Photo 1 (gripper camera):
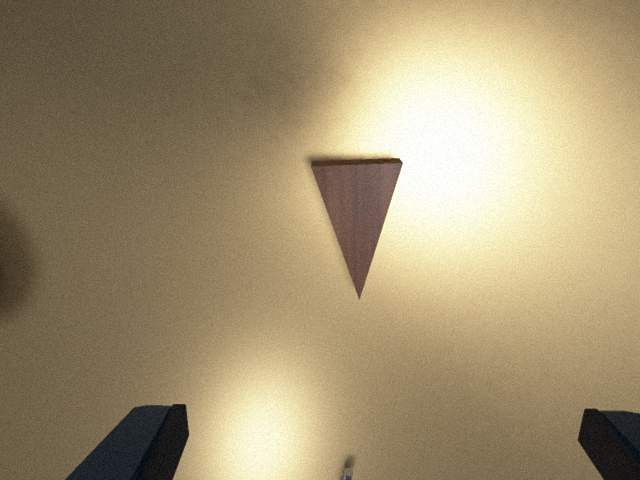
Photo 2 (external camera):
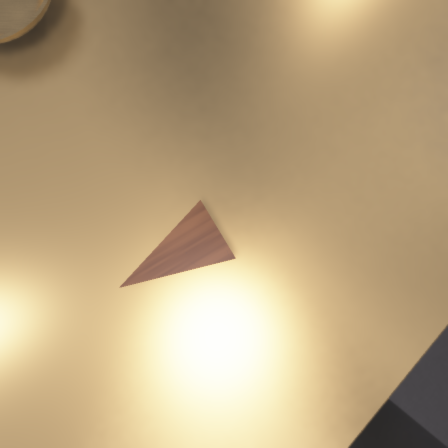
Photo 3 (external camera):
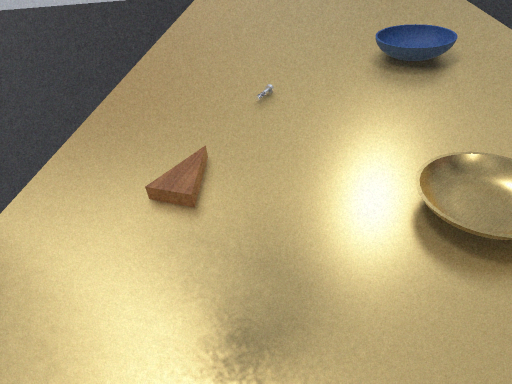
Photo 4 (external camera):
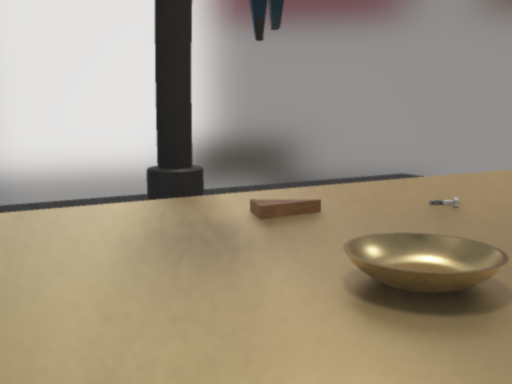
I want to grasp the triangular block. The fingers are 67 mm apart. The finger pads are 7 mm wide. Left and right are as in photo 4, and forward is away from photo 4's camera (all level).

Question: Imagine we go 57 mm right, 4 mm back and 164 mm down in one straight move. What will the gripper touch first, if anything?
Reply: Nothing
